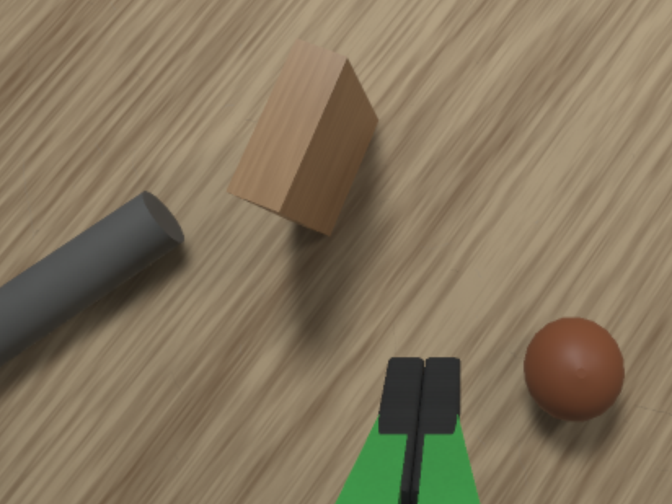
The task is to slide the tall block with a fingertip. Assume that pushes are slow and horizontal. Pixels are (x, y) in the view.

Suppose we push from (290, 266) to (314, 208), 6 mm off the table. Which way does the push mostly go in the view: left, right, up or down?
up

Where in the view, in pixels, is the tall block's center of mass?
(315, 149)

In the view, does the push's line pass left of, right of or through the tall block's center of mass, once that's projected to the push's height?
Through it

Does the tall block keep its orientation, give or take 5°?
Yes
